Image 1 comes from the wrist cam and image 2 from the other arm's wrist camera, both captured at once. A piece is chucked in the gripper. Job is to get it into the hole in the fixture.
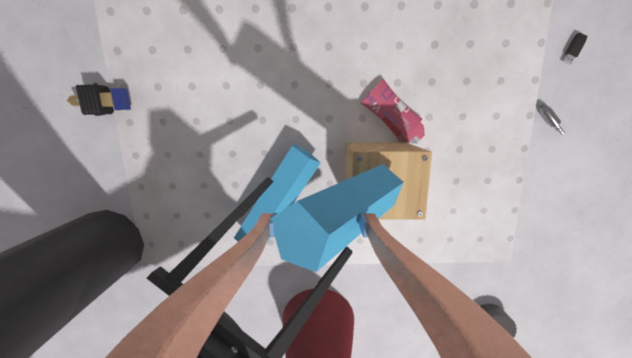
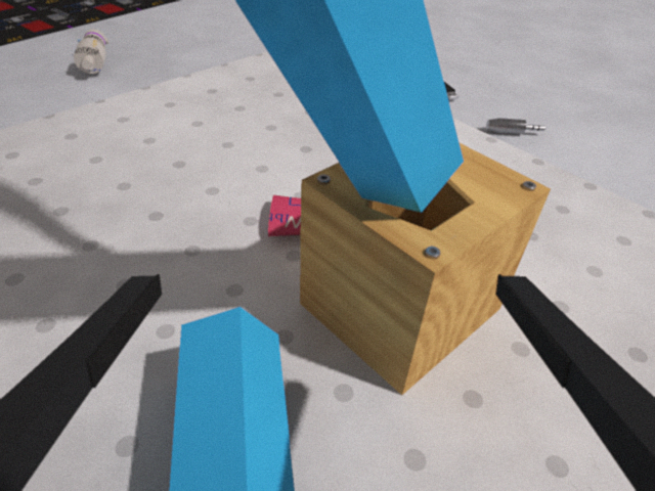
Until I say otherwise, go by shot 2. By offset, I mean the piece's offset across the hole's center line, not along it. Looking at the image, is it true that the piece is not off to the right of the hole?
Yes
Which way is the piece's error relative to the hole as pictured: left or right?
Left
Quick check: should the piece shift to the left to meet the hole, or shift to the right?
It should shift to the right.
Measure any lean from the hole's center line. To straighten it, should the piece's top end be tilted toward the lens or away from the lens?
Away from the lens, 28 degrees.
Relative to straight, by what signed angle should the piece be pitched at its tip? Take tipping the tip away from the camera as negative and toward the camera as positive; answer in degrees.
+28°
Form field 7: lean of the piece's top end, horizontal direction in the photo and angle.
Left, 18°
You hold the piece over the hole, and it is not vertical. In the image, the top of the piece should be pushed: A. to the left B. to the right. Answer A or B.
B
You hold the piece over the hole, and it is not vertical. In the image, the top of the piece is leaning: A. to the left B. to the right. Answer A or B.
A
